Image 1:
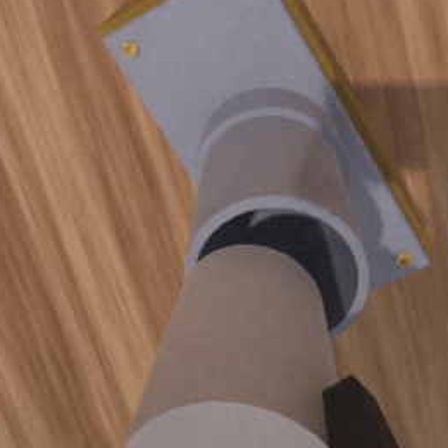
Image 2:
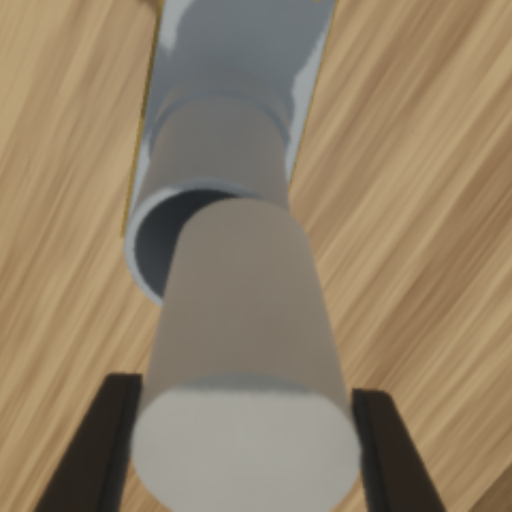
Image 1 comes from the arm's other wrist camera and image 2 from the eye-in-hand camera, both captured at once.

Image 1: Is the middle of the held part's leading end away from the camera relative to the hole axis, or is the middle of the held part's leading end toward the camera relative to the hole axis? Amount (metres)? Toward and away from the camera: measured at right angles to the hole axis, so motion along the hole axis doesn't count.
Away, 0.005 m
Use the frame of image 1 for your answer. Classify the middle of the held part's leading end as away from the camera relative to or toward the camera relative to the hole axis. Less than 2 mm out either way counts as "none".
Away
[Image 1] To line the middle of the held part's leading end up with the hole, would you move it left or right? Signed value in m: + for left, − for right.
-0.005
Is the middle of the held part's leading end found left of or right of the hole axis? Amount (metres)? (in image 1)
Left, 0.005 m
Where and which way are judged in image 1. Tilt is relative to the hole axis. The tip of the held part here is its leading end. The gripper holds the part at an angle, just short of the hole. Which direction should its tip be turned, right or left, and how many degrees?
Left, 3 degrees
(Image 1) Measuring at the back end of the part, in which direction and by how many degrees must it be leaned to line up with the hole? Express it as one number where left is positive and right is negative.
-3°
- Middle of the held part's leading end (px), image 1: [250, 308]
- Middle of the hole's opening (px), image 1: [275, 279]
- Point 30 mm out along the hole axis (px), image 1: [283, 427]
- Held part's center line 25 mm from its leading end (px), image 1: [239, 426]
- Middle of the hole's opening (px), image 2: [207, 254]
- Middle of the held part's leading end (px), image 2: [243, 254]
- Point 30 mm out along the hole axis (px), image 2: [190, 400]
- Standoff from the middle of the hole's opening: 0.001 m
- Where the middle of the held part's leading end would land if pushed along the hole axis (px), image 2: [243, 251]
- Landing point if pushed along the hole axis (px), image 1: [250, 304]
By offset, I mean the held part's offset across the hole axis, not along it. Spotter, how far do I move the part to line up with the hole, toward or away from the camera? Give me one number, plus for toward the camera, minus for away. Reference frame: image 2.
-2 mm
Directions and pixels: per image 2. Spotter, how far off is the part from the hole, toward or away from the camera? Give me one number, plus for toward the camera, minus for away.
+2 mm
